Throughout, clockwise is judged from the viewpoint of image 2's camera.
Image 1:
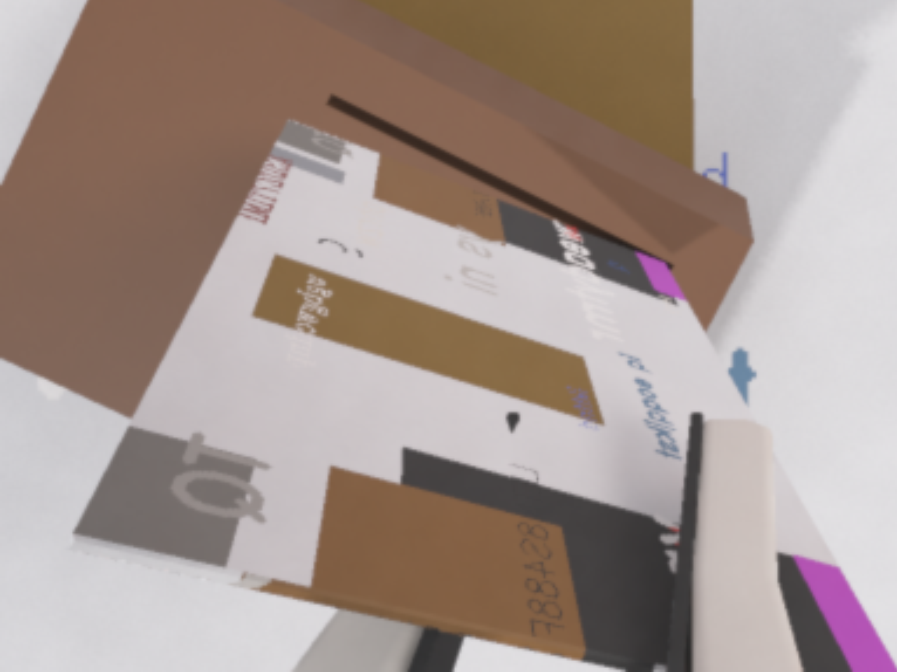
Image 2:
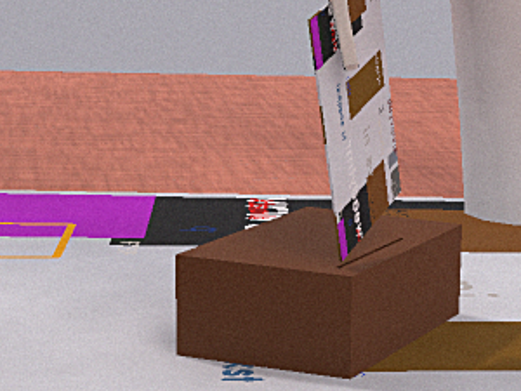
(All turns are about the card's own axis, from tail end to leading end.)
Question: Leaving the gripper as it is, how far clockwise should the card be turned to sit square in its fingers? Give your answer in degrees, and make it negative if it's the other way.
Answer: -28
